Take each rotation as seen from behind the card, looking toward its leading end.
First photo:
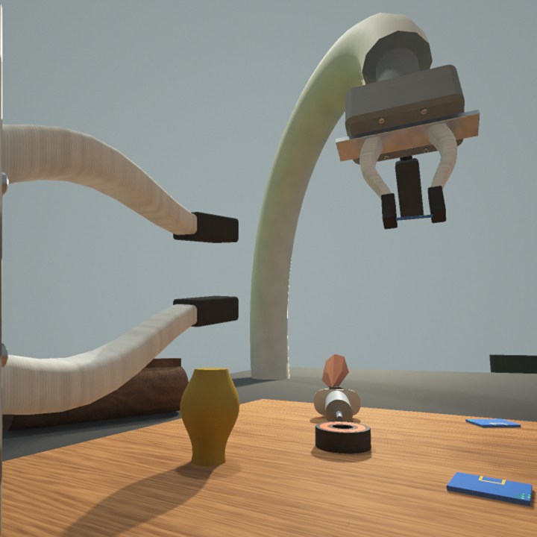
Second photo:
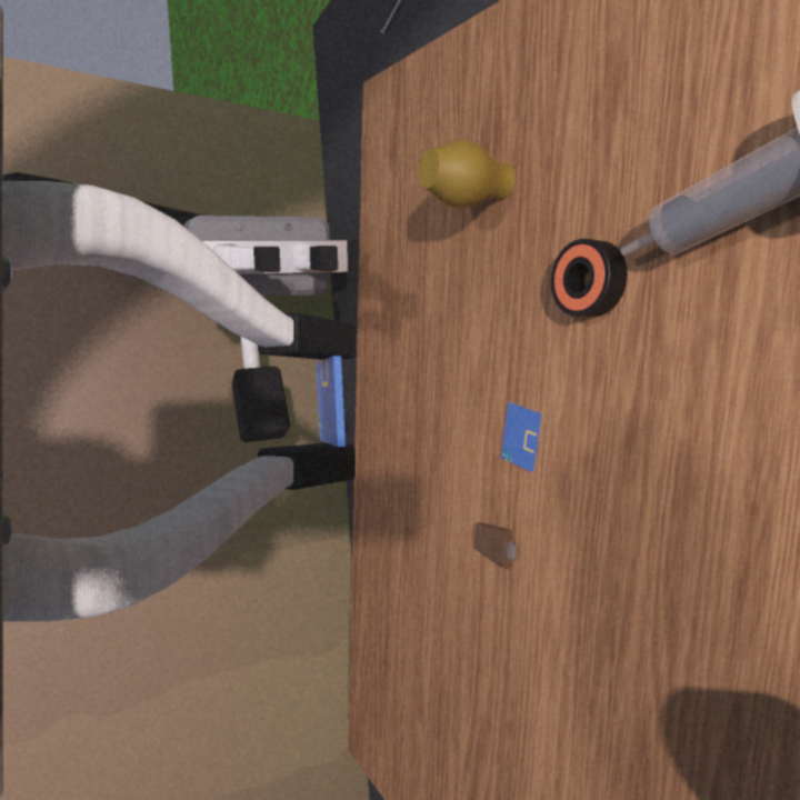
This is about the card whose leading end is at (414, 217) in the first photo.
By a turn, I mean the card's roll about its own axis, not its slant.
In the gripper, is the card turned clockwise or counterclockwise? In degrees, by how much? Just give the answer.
Counterclockwise, 2.8°
